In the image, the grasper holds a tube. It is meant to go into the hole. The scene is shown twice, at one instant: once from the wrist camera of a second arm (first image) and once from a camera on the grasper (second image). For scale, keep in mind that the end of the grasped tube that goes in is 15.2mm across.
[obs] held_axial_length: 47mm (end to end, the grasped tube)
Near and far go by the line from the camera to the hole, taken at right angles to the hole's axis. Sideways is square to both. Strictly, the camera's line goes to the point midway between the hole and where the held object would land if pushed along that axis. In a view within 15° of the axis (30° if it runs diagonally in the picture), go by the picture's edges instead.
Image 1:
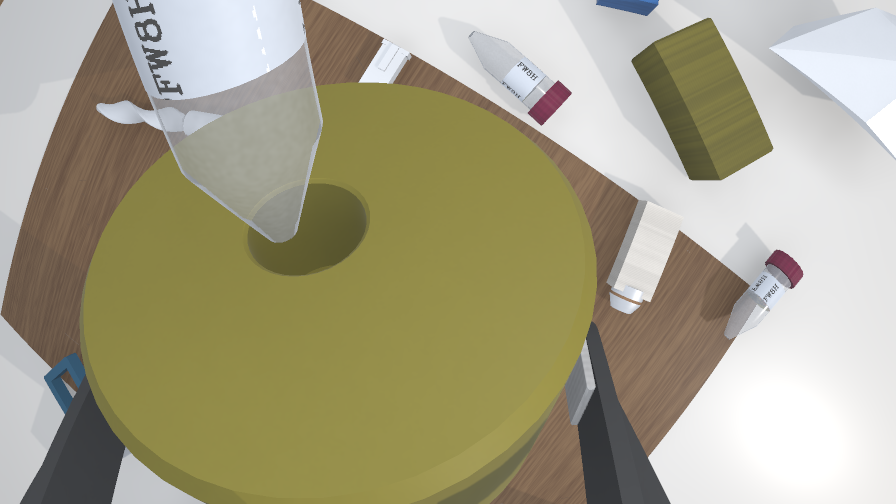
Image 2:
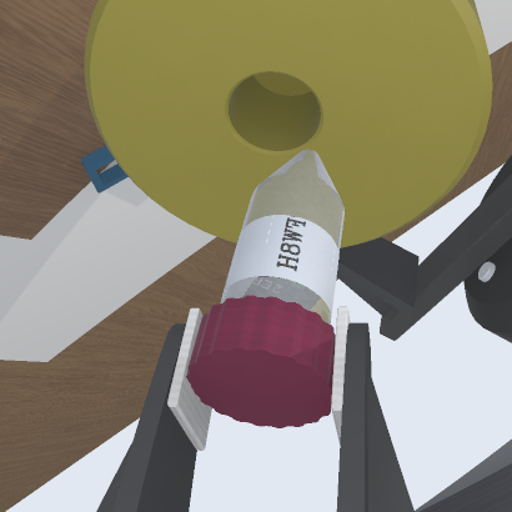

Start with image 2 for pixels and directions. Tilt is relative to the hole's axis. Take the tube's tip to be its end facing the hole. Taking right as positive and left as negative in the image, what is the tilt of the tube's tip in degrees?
2.1°

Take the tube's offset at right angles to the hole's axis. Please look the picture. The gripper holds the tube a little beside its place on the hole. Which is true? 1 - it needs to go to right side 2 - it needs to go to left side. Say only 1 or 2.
2

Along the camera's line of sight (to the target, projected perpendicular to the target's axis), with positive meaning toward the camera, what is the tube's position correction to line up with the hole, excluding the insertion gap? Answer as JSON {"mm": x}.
{"mm": 2.1}
